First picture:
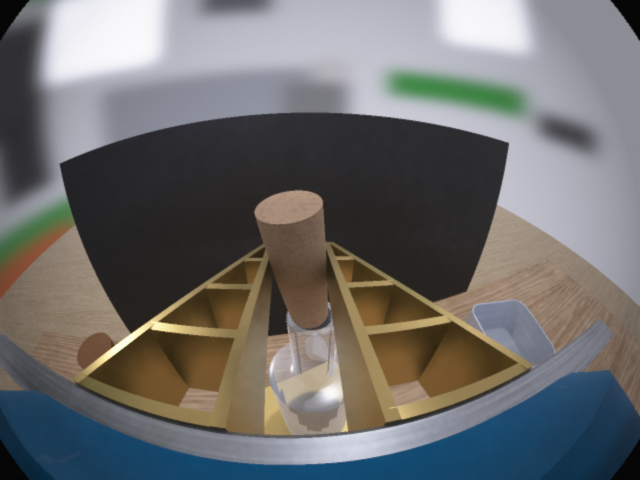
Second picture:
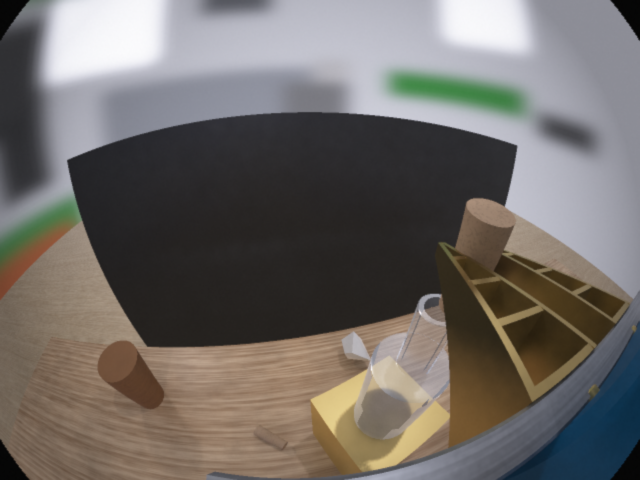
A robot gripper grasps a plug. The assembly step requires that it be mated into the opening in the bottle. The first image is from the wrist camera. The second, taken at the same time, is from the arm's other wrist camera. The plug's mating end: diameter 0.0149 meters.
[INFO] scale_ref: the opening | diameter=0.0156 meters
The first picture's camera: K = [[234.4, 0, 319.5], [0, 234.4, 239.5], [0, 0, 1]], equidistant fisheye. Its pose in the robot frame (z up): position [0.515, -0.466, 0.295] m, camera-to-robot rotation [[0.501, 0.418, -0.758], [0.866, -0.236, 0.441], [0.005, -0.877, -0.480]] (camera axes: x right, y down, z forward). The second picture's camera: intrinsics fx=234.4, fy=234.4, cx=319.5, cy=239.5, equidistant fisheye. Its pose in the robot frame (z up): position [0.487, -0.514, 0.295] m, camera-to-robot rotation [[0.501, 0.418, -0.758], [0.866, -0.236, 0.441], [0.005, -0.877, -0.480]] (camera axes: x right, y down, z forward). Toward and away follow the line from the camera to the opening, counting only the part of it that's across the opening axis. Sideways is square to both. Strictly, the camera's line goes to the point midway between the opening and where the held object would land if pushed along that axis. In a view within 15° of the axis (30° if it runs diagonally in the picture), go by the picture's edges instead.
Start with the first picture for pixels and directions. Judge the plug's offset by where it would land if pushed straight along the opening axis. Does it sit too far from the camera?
No.
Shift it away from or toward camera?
Away
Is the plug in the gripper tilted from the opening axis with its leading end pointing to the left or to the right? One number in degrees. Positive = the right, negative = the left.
5.7
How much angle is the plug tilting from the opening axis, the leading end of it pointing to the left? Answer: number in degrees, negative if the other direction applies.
-5.7
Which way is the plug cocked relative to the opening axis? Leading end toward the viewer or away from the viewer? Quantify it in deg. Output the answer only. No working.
7.8 degrees away
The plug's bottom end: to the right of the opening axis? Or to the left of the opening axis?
left
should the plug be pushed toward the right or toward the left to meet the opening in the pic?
toward the right
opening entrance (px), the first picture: (312, 315)
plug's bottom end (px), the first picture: (309, 312)
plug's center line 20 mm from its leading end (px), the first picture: (300, 271)
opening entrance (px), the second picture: (440, 308)
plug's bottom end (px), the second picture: (454, 304)
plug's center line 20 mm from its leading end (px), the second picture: (471, 267)
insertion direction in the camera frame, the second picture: [-0.01, 0.88, 0.48]
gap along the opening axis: 10 mm
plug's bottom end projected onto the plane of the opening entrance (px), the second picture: (445, 322)
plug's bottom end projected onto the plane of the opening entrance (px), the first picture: (309, 331)
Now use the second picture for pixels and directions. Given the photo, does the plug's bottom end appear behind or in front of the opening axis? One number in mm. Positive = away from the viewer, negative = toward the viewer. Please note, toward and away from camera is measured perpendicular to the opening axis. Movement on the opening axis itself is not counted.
-7
